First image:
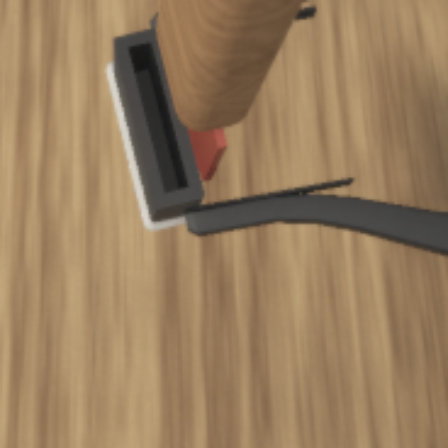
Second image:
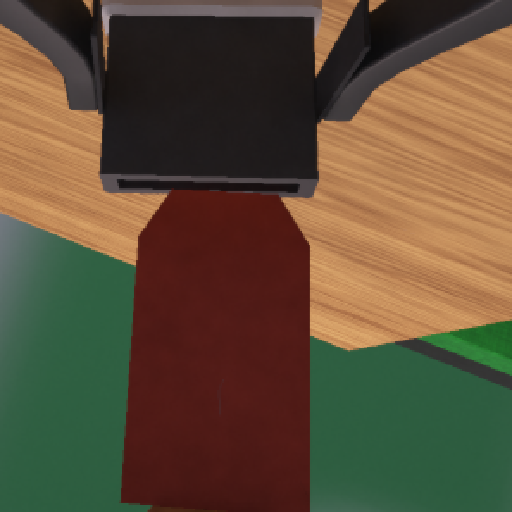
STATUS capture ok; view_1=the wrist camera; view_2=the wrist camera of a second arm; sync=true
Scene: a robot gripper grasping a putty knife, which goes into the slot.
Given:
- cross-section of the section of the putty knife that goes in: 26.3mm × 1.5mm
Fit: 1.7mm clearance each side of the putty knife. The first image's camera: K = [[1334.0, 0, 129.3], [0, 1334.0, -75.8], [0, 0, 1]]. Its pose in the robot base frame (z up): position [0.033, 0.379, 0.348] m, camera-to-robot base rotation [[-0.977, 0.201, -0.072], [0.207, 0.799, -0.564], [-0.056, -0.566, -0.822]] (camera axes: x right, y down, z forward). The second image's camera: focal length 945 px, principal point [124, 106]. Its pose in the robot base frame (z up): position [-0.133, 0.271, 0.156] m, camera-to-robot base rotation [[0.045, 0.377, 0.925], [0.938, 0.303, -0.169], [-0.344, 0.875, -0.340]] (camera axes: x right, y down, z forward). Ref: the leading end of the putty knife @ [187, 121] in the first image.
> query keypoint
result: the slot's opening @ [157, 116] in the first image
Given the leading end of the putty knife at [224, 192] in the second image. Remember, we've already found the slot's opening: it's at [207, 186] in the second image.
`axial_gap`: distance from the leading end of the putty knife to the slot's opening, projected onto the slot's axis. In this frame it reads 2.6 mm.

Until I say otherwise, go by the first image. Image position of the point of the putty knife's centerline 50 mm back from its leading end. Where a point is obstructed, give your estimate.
[203, 62]
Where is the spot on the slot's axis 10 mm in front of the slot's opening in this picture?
[159, 107]
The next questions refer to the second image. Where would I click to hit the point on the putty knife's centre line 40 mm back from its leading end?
[216, 461]
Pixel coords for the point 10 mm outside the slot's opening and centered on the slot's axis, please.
[206, 245]
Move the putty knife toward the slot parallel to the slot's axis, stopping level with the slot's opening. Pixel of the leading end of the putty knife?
[225, 176]
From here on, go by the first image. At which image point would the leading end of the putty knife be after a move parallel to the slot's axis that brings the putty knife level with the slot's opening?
[186, 123]
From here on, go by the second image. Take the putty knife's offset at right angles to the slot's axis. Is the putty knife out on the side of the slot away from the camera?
No
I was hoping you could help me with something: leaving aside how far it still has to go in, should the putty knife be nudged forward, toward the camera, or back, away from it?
back
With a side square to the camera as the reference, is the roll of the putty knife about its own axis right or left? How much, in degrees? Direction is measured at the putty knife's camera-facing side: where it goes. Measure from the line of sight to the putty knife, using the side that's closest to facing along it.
Right, 1 degree
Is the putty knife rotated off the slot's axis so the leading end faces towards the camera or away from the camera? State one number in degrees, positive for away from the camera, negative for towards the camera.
1
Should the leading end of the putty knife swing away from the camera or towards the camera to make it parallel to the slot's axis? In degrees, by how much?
Towards, 1 degree
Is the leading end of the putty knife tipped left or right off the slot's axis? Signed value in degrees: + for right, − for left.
1
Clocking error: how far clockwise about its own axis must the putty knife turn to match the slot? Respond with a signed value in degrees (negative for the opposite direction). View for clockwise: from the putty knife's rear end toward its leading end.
-1
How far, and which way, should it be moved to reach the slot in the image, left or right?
2.8 mm left
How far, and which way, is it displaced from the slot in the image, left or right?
2.8 mm right
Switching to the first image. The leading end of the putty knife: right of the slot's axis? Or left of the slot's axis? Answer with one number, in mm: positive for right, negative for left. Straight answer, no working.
5.7
